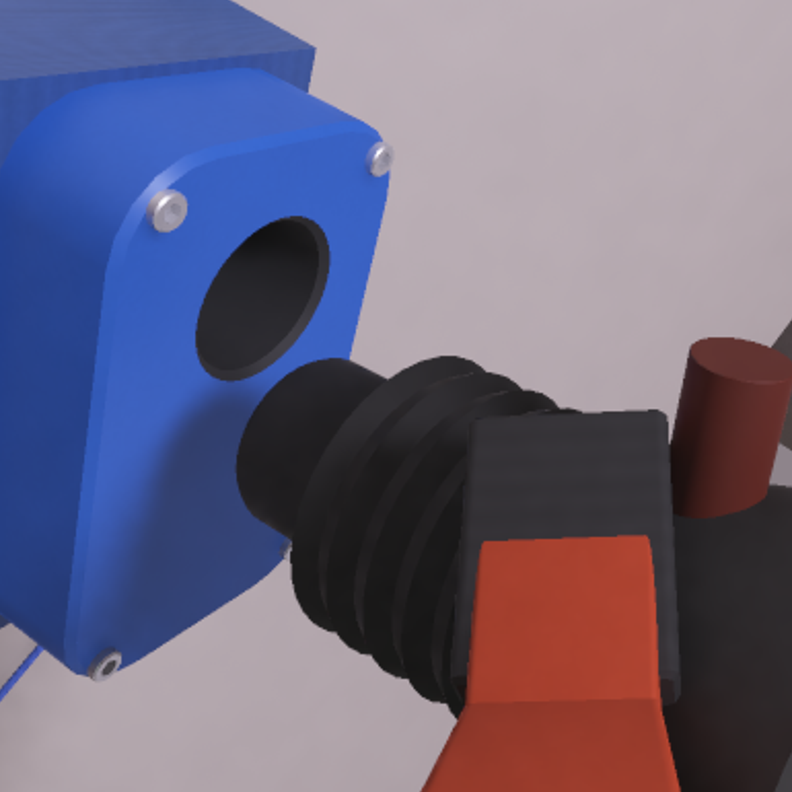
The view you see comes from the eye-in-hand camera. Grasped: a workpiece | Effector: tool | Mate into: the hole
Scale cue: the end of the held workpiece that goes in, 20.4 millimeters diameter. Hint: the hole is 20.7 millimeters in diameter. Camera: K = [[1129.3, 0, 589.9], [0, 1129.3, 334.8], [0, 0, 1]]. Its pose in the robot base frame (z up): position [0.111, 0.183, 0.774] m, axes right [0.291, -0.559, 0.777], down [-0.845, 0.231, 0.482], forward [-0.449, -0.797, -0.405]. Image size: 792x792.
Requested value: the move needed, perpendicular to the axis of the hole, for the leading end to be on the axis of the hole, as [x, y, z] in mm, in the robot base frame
[6.7, -9.8, -1.1]
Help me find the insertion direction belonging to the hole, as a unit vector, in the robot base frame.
[0.00, 0.11, -0.99]
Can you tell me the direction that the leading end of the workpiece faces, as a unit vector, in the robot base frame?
[-0.17, -0.02, -0.99]
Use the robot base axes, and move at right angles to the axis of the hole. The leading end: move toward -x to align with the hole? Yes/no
No
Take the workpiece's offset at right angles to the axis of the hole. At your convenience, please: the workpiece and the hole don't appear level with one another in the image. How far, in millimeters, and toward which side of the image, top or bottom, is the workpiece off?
Toward the bottom, 11 mm
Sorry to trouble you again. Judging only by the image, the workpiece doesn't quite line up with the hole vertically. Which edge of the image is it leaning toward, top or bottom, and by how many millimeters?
Bottom, 11 mm
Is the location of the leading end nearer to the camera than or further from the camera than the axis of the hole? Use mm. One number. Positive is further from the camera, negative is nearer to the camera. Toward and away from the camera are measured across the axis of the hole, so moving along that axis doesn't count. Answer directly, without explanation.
-4
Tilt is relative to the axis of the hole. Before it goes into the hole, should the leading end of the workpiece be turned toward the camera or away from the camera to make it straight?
toward
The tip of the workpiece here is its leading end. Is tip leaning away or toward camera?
away
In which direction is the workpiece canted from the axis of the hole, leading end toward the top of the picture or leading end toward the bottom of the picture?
Down
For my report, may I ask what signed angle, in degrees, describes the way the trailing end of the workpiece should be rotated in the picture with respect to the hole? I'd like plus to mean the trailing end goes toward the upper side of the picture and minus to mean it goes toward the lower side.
-3°
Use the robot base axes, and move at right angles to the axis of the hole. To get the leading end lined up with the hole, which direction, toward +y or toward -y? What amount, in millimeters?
-y, 10 mm
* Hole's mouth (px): [266, 300]
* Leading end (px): [305, 439]
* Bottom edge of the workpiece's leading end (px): [260, 514]
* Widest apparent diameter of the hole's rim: 169 px
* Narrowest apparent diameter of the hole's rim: 95 px
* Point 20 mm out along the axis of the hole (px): [393, 375]
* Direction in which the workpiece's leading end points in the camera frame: [-0.80, -0.34, 0.49]
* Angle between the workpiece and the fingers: 56 degrees
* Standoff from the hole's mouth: 17 mm
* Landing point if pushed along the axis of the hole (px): [198, 369]
